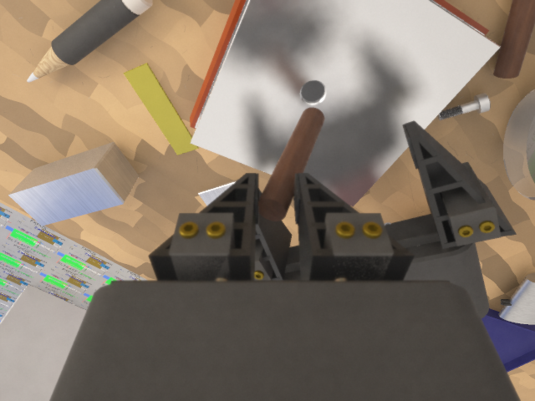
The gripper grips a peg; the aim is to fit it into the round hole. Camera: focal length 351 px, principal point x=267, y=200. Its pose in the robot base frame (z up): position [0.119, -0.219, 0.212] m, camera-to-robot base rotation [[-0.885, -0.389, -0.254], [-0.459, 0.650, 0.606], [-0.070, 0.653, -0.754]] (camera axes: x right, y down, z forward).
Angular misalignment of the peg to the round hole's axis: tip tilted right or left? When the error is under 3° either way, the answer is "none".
right
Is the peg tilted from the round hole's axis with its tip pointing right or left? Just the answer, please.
right
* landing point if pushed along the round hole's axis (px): x=310, y=105
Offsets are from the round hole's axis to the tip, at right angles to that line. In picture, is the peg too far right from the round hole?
No
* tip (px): x=313, y=117
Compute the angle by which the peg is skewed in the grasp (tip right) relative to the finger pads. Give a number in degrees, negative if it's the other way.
19
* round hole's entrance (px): x=313, y=92
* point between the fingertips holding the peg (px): x=276, y=186
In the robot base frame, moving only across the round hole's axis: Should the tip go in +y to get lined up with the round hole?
no
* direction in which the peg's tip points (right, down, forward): [0.32, -0.67, 0.67]
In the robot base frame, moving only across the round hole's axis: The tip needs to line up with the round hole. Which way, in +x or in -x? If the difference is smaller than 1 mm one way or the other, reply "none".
+x
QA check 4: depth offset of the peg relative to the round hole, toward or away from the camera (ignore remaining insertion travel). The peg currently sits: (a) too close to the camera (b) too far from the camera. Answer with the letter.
b
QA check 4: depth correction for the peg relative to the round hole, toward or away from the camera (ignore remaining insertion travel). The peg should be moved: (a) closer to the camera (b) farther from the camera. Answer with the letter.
a
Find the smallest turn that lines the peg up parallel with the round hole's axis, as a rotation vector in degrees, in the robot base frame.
[11, -16, 1]
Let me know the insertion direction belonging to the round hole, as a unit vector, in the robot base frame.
[0.08, 0.00, -1.00]
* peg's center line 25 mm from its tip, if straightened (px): x=317, y=143
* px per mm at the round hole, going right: 1.8
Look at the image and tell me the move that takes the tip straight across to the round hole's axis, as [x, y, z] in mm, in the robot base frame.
[2.9, -7.2, 0.2]
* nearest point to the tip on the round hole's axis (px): x=315, y=104
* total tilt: 19°
